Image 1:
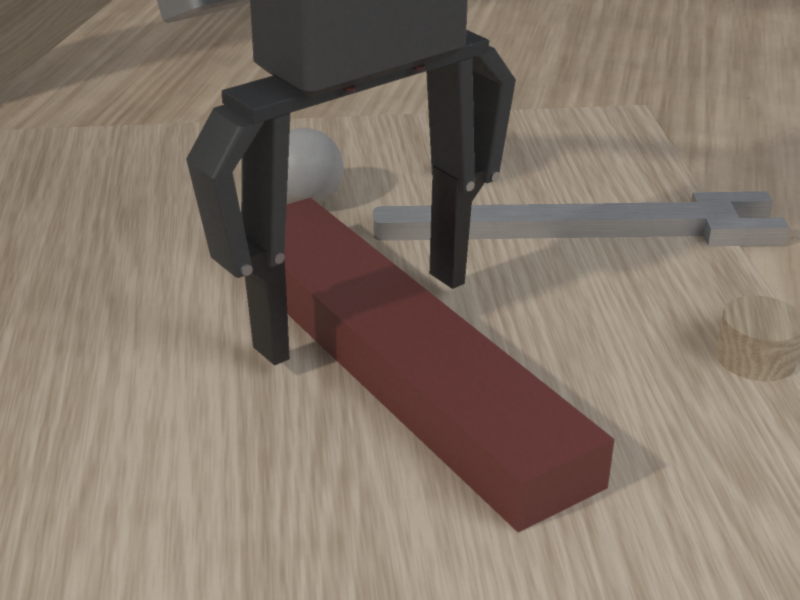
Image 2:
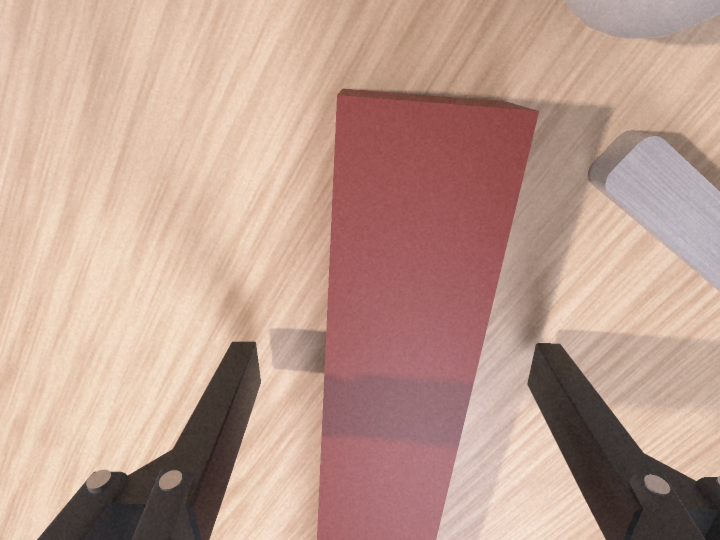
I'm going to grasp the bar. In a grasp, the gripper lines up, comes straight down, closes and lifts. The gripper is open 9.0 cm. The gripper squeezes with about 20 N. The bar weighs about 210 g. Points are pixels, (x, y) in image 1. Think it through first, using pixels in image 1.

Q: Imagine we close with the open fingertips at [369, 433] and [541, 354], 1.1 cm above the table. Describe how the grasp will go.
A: Way in: clear.
The fingers overlap it by 1.3 cm from their tips.
Width at the pads: 4.4 cm
Once gripped, the pads press on it head-on.
Weight: about 210 g
Center of mass: [398, 339], 4.3 cm horizontally from the middle of where it's gripped
The pads can hold that.
Answer: It's held firmly, and lifts cleanly.
